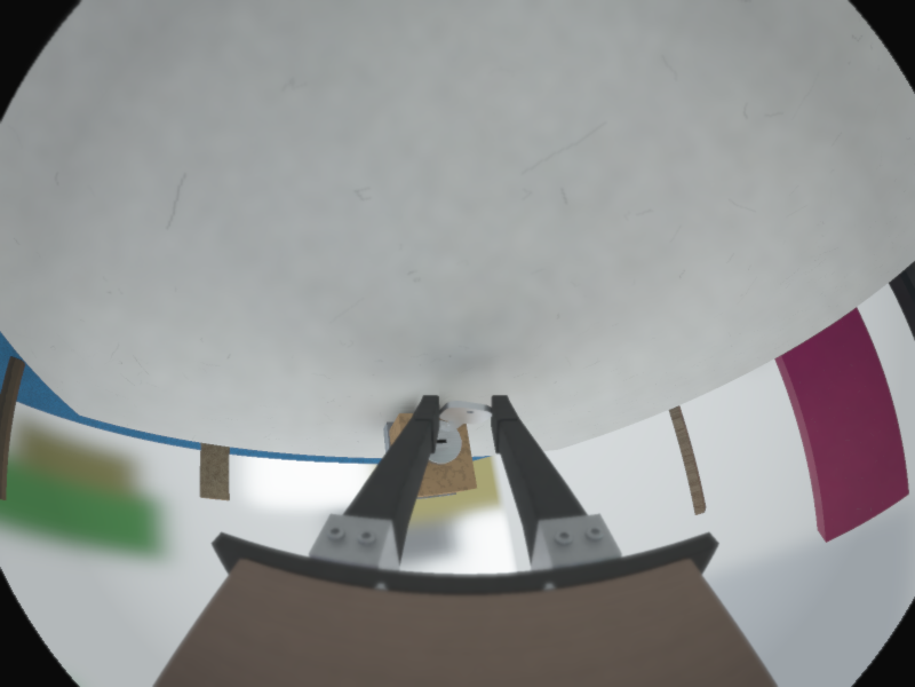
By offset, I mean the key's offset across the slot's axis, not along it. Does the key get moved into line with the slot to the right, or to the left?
right
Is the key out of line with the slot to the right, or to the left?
left
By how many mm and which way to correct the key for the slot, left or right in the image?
2.3 mm right
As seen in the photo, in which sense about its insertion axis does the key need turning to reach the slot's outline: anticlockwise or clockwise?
anticlockwise
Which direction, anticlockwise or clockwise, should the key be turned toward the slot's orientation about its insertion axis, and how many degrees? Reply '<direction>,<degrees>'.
anticlockwise,12
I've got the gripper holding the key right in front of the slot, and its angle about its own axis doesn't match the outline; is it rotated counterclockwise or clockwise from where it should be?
It's rotated 12° clockwise from where it should be.
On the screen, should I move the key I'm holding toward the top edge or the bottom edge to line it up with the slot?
bottom
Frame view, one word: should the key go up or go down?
down
